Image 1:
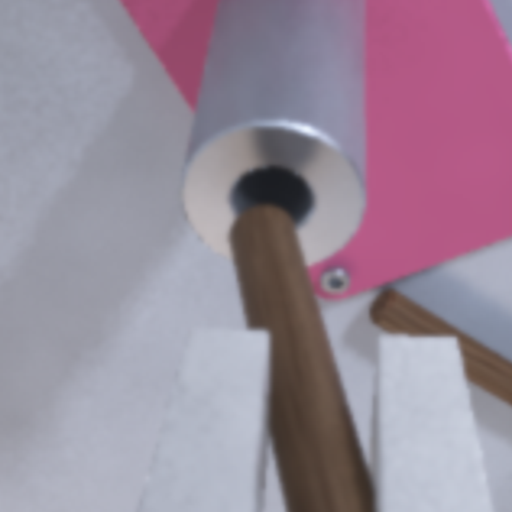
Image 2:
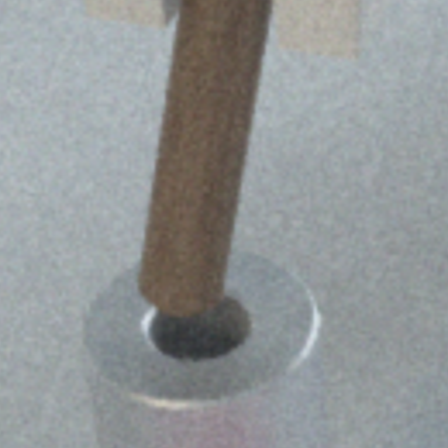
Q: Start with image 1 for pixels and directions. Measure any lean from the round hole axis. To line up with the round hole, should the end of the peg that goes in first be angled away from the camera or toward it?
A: toward

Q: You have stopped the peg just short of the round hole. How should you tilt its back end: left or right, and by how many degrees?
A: Left, 10°

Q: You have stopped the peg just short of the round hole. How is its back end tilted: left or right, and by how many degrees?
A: Right, 10°

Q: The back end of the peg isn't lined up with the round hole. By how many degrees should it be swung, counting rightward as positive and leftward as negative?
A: -10°

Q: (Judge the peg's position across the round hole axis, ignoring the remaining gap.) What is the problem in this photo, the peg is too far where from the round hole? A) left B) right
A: A

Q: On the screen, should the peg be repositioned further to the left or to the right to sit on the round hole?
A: It should be repositioned further to the right.

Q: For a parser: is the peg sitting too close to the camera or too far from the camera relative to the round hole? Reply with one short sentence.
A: It is too far from the camera.

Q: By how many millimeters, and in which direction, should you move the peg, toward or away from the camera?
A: 1 mm toward the camera
